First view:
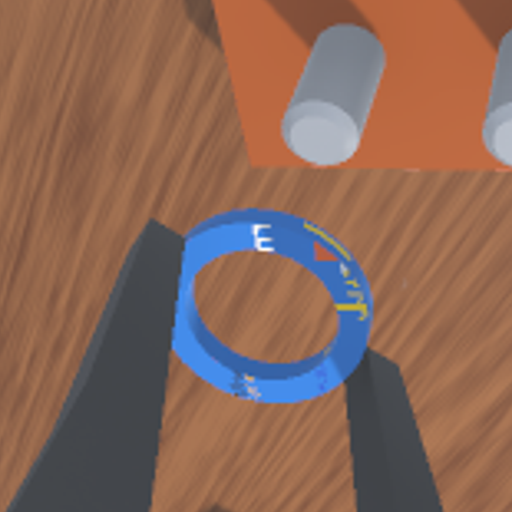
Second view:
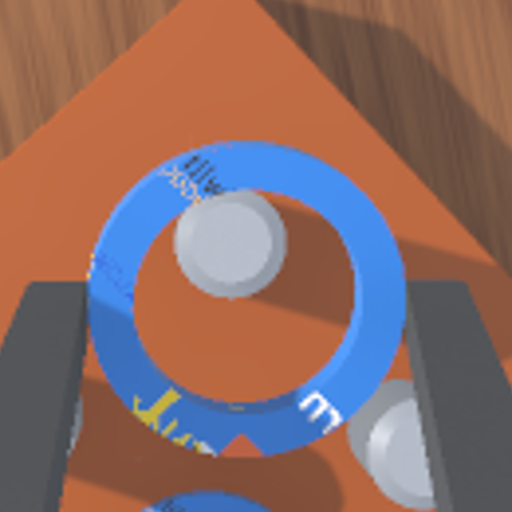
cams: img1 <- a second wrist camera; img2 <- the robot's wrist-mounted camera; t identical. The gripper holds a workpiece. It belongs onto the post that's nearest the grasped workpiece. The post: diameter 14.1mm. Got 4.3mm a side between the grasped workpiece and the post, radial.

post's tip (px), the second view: (231, 242)
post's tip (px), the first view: (317, 140)
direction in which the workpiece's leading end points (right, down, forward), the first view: [0.22, -0.46, 0.86]
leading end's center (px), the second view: (243, 293)
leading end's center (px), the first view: (267, 300)
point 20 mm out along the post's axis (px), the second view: (237, 245)
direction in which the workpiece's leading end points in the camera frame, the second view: [-0.10, -0.12, 0.99]
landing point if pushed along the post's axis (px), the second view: (228, 278)
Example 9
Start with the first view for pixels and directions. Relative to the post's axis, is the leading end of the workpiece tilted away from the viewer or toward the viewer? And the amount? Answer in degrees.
11° away
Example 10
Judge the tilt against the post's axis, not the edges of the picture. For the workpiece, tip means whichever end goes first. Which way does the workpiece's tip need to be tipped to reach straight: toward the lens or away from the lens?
Toward the lens, by 11°.
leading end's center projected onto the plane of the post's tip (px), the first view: (332, 125)
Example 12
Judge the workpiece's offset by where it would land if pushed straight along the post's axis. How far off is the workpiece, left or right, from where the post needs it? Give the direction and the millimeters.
1.6 mm right
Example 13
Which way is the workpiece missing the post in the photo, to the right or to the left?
It's missing it to the right.
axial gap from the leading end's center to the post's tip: 44.2 mm
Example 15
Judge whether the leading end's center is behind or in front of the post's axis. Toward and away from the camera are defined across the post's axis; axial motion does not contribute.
in front
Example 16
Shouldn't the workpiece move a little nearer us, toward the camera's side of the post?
No
